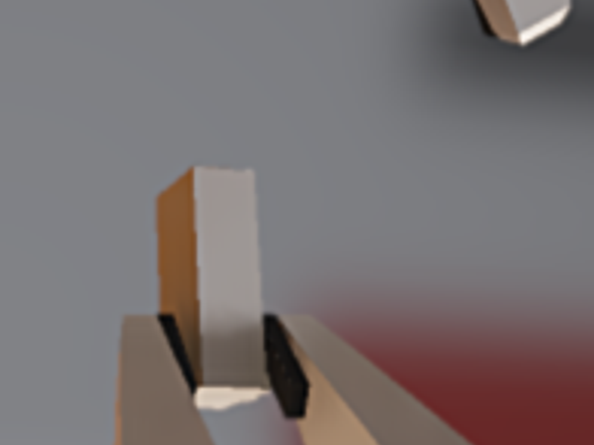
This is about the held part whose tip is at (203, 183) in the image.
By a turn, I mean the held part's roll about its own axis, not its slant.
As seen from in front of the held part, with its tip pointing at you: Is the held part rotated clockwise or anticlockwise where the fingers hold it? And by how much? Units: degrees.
15.0 degrees anticlockwise
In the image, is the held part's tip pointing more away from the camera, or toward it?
away
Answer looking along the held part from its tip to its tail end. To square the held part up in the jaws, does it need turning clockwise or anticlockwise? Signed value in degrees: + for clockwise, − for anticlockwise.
15.0
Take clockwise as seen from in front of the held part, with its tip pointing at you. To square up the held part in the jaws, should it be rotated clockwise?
yes
